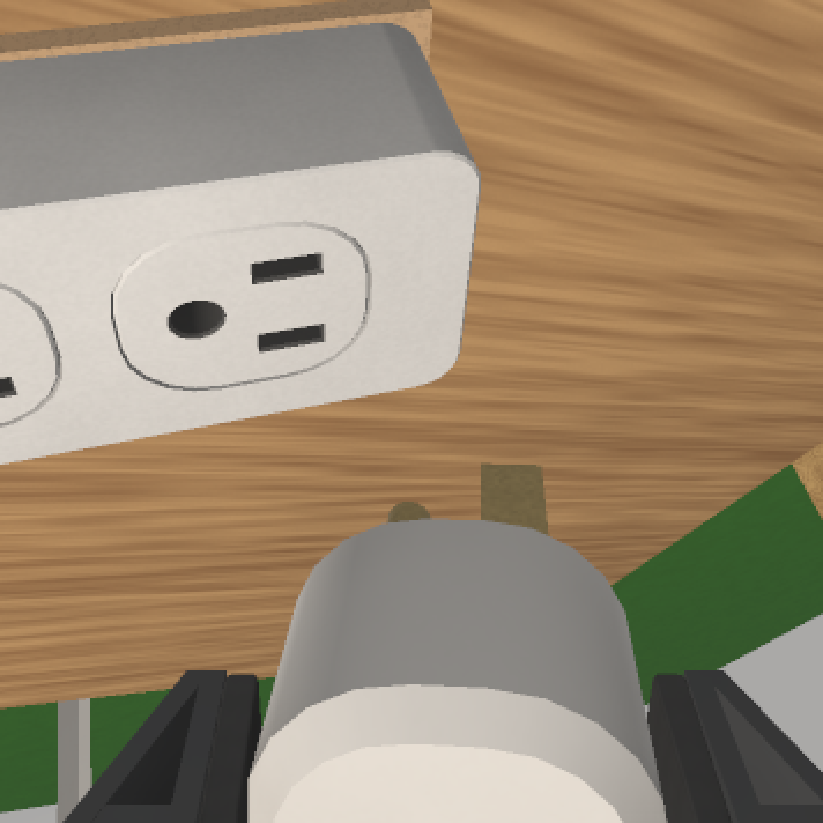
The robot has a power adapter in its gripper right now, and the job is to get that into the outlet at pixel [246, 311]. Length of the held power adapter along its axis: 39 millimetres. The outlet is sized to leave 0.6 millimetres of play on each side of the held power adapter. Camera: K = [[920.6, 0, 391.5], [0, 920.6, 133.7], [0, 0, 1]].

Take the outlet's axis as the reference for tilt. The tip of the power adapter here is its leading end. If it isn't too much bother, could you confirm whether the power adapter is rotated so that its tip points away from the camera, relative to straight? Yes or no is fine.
Yes
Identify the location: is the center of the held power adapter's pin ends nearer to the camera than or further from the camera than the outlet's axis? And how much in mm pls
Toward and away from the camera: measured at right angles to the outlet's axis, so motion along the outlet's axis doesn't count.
Further, 11.7 mm
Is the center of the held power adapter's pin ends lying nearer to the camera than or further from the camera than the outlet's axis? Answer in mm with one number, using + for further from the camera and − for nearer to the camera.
+11.7
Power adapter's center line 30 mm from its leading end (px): (455, 769)
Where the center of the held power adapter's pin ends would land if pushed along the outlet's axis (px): (404, 331)
